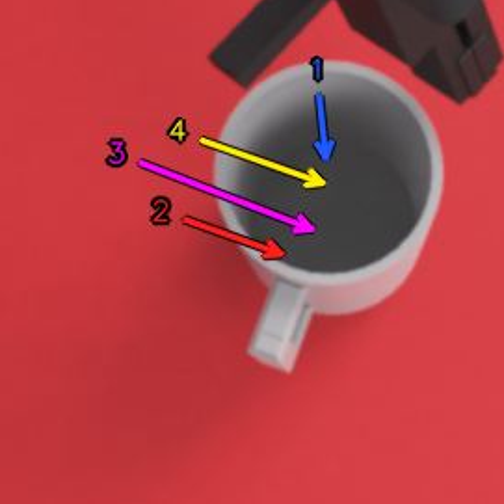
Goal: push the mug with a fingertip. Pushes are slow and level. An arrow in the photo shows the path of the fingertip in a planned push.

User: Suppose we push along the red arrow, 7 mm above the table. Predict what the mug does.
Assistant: It slides, and turns counterclockwise by about 15° (seen from above).
